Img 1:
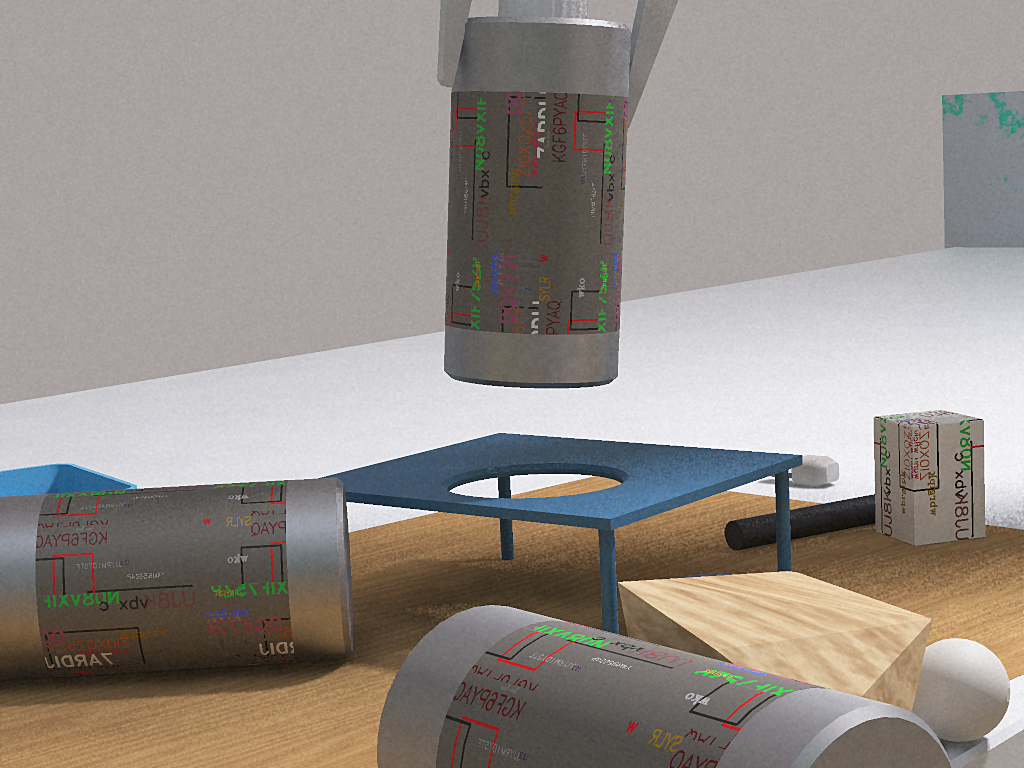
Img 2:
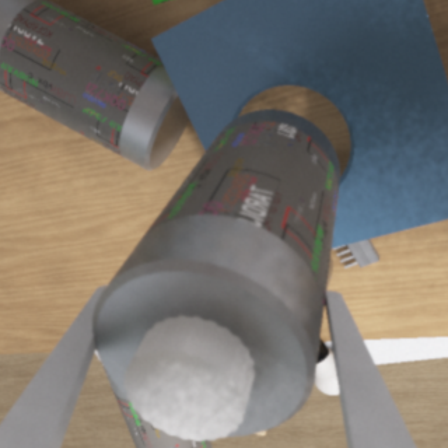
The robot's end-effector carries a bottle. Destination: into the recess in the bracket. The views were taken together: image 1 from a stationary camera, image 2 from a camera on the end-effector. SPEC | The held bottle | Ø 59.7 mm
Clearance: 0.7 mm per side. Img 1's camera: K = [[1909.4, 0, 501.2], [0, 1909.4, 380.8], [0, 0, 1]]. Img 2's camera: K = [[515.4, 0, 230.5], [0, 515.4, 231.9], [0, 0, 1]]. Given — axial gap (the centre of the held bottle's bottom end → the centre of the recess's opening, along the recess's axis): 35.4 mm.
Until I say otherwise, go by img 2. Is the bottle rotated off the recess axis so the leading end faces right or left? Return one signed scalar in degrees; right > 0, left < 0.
-4
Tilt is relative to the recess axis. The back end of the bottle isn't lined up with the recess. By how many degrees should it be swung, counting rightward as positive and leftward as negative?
-4°
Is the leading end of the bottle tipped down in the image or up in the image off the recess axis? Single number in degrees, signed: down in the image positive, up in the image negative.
-1
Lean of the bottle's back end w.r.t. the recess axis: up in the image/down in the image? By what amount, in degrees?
Down, 1 deg
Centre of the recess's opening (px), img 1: (535, 479)
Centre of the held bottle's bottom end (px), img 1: (530, 378)
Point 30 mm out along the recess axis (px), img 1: (531, 394)
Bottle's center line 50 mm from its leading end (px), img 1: (535, 232)
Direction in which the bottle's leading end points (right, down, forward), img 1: [-0.03, 0.99, 0.12]
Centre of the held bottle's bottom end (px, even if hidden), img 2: (272, 173)
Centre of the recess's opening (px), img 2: (289, 147)
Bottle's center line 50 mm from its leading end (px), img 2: (251, 227)
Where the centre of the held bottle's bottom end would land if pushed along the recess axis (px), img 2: (289, 147)
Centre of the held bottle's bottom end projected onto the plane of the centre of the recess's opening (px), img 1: (535, 479)
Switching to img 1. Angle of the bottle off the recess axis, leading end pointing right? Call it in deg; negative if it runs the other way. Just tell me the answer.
-4
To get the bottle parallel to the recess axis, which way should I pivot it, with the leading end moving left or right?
Right
